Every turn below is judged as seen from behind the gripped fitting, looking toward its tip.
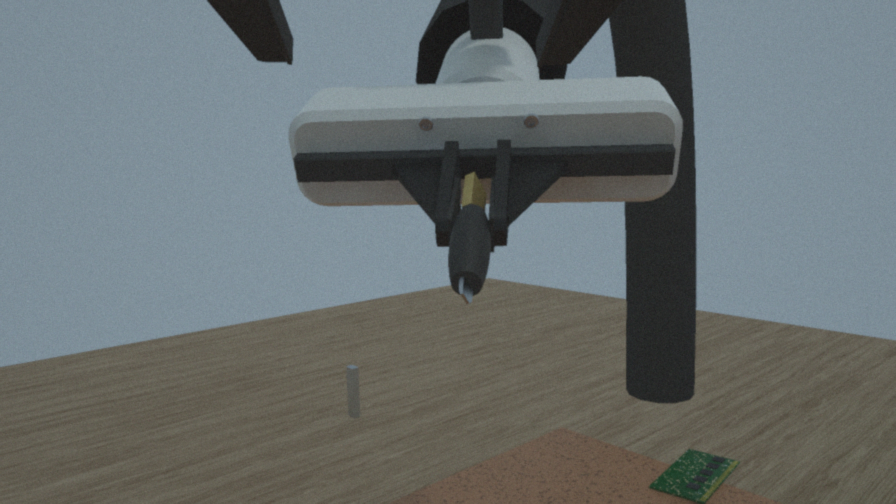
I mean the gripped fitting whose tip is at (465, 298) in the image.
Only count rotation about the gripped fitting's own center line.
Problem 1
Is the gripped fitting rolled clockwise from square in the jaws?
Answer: yes
